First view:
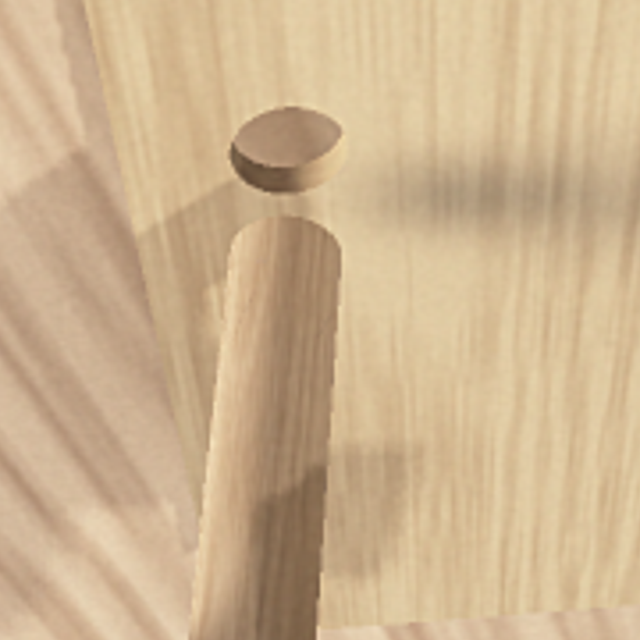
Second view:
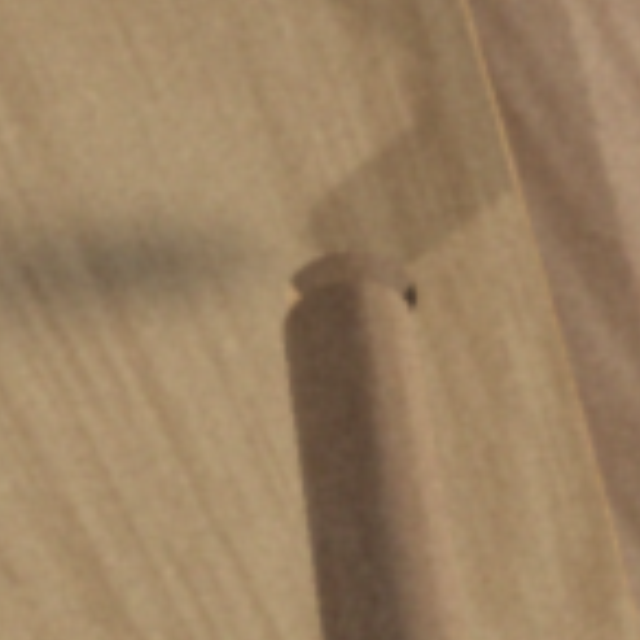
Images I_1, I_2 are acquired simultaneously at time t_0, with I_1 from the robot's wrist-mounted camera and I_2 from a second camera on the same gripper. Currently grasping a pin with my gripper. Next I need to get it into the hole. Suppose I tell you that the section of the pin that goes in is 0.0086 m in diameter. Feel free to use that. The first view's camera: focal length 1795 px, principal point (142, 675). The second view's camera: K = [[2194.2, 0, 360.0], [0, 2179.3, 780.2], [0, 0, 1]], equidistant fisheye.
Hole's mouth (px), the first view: (288, 151)
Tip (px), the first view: (286, 256)
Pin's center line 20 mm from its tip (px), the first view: (267, 463)
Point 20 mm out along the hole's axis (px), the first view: (301, 356)
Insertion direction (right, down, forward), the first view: [0.00, -0.87, 0.48]
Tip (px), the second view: (347, 325)
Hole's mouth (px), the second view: (351, 297)
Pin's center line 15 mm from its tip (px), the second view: (374, 500)
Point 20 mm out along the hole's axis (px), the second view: (351, 520)
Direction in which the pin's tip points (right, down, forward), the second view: [-0.11, -0.85, 0.52]
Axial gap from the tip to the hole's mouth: 6.8 mm
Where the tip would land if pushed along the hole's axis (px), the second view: (347, 254)
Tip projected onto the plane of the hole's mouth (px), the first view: (282, 191)

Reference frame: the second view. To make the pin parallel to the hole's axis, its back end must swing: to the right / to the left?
Left

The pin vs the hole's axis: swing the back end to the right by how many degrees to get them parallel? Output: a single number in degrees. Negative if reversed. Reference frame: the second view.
-6

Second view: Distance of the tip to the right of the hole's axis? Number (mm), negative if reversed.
-0.3

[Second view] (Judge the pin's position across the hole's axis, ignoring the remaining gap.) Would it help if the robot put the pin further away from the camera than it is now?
Yes
